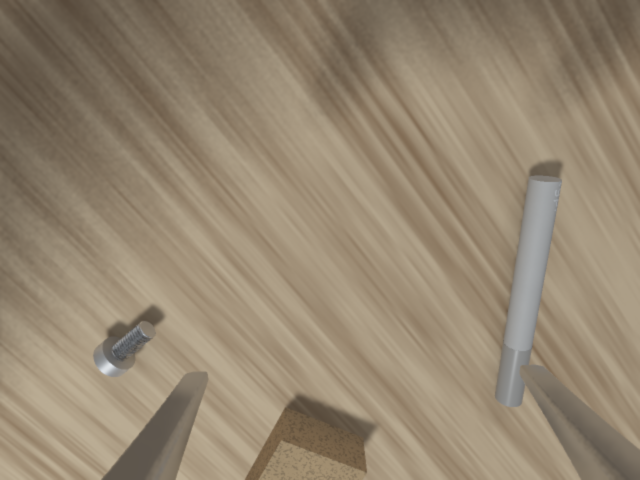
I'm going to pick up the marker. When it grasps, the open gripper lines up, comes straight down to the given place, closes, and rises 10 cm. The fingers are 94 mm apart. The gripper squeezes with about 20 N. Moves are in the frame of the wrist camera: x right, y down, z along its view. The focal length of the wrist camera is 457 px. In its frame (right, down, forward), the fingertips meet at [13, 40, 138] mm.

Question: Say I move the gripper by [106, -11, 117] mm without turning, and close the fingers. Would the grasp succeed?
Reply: No.
